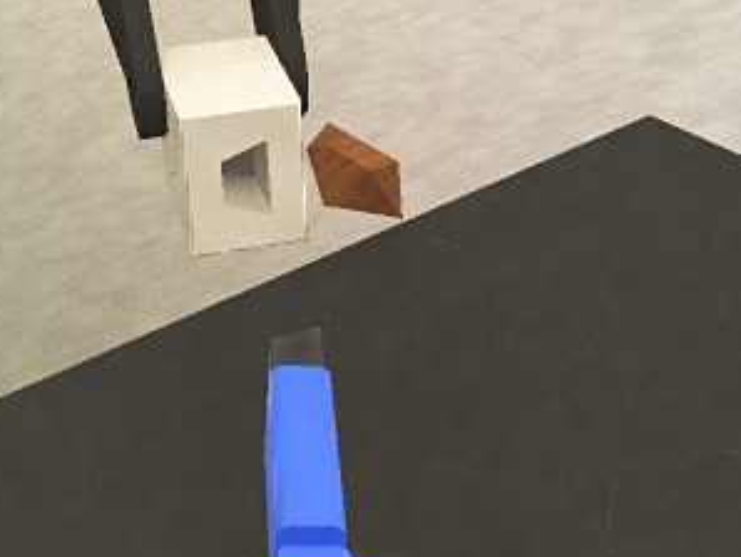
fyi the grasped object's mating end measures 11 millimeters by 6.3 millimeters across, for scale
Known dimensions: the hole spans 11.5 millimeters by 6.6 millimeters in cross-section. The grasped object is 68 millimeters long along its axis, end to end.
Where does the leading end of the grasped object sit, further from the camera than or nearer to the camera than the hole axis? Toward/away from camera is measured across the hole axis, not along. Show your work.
Leading end at (293, 360), hole at (246, 181)
Gap along the axis ≈ 29.0 mm
Pushed straight in, it lands at (248, 253)
Its miss has a component of 67.4 px further from the camera
Scale that way ≈ 6.22 px/mm
Offset = 67.4 / 6.22 = 10.8 mm
Final answer: Further
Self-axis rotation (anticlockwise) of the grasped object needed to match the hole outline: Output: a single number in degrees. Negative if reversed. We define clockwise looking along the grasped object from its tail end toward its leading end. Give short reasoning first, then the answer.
Across its leading end, its midline runs from (270, 359) to (316, 361)
Matched to the hole, that would run from (270, 361) to (316, 358)
So it's rolled about 7° clockwise
Final answer: 7
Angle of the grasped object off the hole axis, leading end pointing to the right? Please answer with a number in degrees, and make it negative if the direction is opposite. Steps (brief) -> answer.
Leading end at (293, 360)
30 mm back along its center line: (303, 503)
If it were straight, that would be at (350, 497)
The difference has a component of 45.9 px to the left
At about 8.61 px/mm, that's 45.9 / 8.61 = 5.3 mm
Its tail end leans asin(5.3 / 30) = 10° that way, so its leading end points to the right
Final answer: 10
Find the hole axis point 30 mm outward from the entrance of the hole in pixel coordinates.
(293, 287)
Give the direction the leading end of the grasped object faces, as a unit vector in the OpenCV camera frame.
[-0.09, -0.62, 0.78]
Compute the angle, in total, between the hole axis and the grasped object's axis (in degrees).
11
